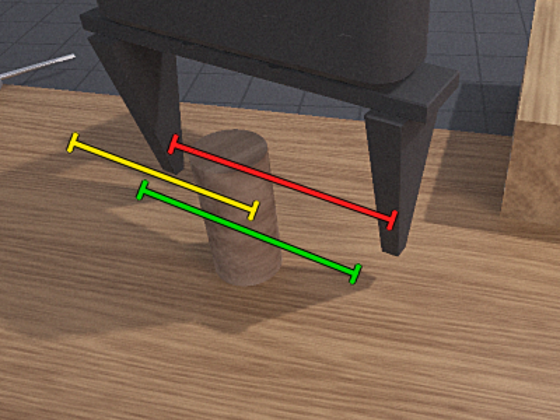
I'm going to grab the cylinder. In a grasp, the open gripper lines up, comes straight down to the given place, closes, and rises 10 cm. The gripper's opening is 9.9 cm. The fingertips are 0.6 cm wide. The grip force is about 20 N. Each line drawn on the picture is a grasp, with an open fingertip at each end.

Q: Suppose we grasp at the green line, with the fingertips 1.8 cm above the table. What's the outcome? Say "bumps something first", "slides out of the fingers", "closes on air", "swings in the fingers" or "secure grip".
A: secure grip
